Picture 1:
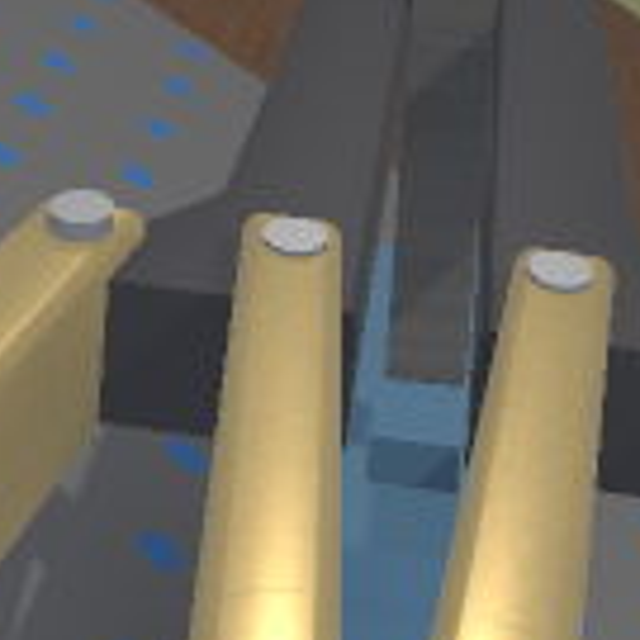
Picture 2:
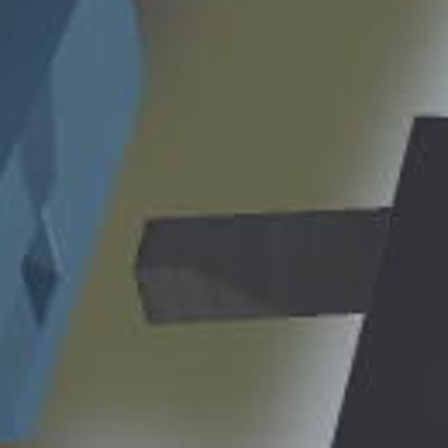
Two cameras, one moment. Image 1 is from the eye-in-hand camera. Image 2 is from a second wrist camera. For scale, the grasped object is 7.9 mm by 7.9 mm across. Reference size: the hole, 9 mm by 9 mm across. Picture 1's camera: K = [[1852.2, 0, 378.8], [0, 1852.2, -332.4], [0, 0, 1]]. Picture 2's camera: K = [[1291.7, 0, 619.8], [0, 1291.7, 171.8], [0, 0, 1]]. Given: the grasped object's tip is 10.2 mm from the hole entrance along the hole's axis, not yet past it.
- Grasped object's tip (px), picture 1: x=426, y=365
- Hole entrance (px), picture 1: x=412, y=461
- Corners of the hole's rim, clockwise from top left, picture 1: x=371, y=432, x=458, y=443, x=455, y=491, x=364, y=479
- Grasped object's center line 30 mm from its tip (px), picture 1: x=448, y=73
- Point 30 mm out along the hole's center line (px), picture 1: x=444, y=174
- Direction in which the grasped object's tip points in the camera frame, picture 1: [-0.07, 0.99, 0.10]
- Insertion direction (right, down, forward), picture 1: [-0.10, 0.99, 0.11]
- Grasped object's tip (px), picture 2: x=146, y=272
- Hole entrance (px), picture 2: x=42, y=270
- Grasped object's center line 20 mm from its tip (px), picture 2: x=341, y=261
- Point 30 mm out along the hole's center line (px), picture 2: x=339, y=264
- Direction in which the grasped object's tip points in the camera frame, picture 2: [-0.99, 0.05, -0.11]
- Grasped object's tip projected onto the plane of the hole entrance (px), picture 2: x=43, y=274
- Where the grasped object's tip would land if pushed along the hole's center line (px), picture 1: x=415, y=462
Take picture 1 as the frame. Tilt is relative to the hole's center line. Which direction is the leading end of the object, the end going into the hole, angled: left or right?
right
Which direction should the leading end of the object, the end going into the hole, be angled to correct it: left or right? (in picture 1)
left
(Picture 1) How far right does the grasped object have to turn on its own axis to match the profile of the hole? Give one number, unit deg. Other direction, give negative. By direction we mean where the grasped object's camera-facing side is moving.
0.0
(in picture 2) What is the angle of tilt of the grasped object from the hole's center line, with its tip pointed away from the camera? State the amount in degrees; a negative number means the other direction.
1.0
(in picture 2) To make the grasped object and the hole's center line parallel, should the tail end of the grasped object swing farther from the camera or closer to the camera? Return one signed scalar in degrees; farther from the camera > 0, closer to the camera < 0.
1.0
